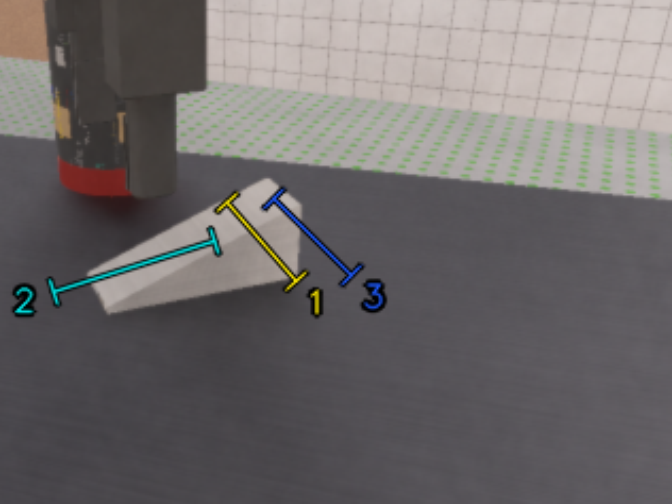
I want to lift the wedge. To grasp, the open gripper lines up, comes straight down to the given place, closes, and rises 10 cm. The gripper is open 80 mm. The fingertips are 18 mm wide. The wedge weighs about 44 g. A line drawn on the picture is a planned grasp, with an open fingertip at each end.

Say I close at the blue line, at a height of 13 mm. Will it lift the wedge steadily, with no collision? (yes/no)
no
